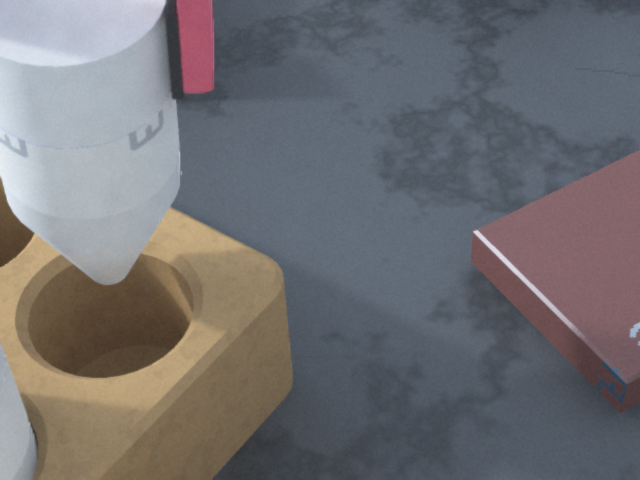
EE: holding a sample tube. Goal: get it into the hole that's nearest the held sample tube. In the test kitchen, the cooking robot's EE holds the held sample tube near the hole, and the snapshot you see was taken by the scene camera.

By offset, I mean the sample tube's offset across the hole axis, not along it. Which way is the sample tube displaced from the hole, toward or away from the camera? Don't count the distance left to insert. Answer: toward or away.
away
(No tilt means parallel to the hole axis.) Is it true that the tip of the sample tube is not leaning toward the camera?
Yes
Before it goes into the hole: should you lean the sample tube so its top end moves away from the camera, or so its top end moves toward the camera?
away
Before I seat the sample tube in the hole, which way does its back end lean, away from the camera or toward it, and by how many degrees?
Toward the camera, by 7.7 degrees.
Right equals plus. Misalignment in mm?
1 mm
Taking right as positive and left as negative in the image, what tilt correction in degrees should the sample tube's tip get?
2.5°
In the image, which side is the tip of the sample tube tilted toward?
Left
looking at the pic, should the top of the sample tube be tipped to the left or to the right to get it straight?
left
